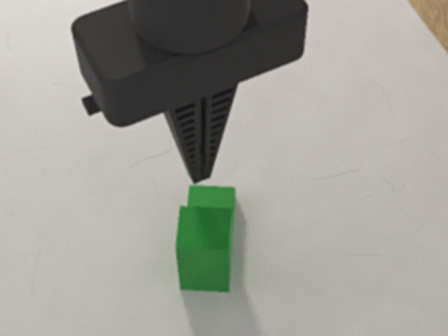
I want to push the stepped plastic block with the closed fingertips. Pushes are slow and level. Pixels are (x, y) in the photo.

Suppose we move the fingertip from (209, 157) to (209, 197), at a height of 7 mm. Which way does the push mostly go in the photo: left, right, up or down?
down

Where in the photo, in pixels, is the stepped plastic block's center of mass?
(206, 242)

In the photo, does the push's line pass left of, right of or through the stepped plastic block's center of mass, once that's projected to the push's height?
Through it

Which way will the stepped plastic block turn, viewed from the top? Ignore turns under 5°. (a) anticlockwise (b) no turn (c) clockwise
b
